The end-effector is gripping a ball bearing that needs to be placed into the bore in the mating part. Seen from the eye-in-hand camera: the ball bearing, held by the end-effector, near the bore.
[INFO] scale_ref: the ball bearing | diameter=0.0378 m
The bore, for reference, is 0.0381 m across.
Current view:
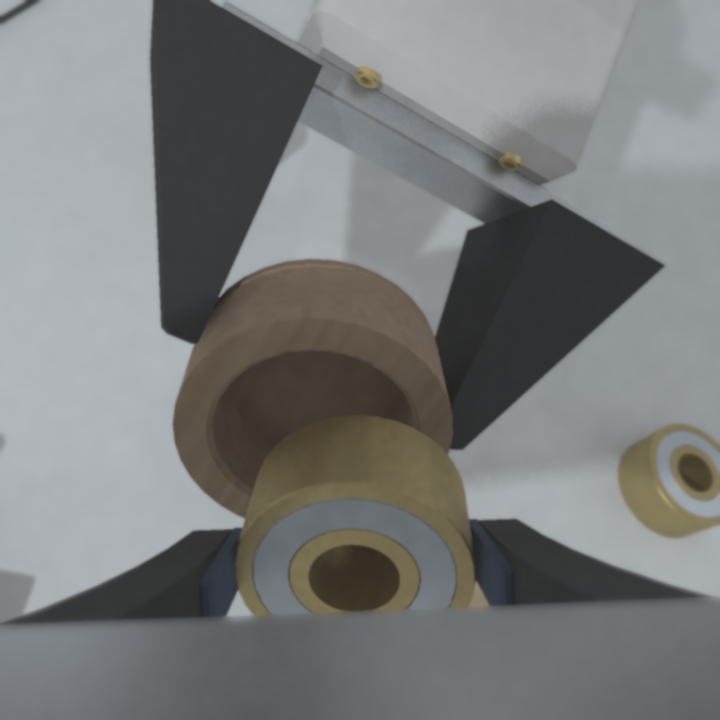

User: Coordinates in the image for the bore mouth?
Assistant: (314, 438)
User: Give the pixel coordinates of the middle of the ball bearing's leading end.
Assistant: (359, 504)
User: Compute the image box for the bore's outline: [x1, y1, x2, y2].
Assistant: [211, 354, 414, 509]
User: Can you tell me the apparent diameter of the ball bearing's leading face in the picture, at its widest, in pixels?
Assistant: 210 px
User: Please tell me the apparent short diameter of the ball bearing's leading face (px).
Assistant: 165 px
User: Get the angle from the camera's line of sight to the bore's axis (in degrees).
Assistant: 41°
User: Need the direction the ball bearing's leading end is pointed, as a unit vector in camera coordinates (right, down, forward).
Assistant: [0.04, -0.47, 0.88]
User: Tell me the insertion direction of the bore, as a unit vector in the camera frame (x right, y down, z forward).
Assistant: [-0.03, -0.57, 0.82]
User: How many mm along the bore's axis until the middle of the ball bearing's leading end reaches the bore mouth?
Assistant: 12 mm
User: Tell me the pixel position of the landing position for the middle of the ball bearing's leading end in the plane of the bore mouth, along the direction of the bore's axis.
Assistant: (357, 460)
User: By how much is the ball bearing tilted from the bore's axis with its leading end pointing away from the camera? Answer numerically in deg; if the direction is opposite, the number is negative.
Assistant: 7
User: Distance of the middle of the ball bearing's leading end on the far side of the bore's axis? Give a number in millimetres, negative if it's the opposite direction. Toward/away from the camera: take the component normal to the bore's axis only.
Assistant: 6
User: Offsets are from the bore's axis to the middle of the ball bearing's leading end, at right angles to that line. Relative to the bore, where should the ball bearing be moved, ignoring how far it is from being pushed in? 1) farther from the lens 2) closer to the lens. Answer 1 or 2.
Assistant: 2
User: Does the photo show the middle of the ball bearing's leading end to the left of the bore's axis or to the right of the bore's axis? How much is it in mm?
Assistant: Right, 8 mm
